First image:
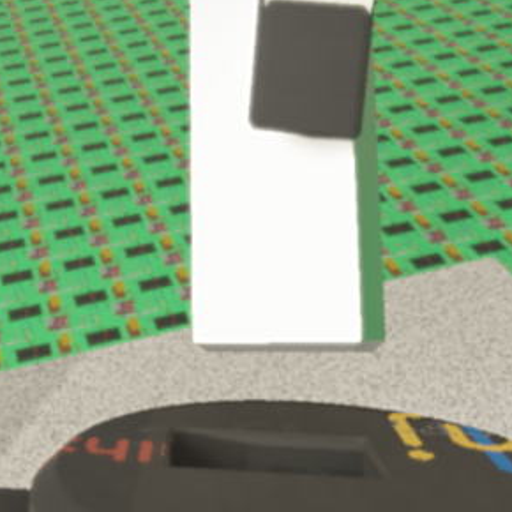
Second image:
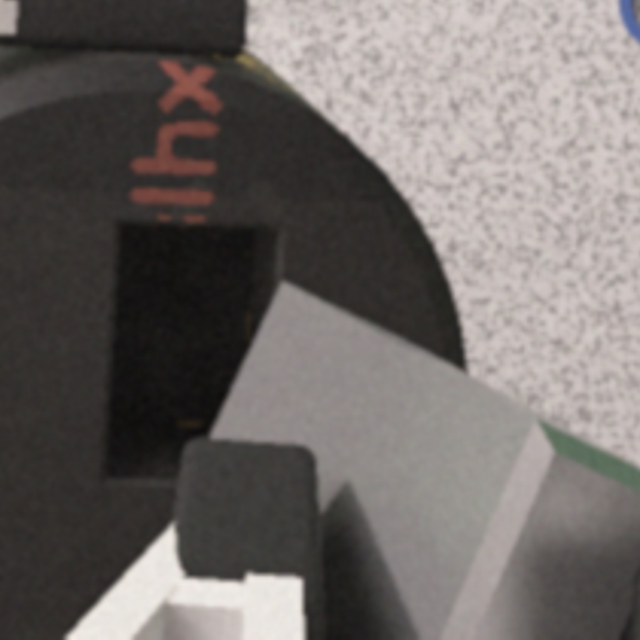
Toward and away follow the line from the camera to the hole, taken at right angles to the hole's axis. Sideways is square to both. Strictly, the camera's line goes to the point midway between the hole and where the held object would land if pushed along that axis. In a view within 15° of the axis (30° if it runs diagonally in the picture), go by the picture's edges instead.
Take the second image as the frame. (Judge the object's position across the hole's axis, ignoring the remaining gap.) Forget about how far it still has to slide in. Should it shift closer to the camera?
Yes
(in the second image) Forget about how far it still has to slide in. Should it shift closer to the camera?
Yes
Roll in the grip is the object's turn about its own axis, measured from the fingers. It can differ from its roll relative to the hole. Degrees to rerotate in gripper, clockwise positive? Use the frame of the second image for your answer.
-23°
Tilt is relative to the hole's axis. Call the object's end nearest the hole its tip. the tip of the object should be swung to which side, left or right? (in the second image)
right
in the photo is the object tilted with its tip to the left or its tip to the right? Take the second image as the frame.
left
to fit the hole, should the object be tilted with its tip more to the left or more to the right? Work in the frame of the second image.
right
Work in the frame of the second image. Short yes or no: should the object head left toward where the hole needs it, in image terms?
Yes
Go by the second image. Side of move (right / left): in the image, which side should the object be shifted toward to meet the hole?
Left
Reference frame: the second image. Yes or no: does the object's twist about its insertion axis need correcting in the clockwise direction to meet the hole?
No
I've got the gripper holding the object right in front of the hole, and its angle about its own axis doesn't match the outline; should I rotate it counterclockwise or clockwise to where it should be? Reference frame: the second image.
Rotate it 24° counterclockwise.
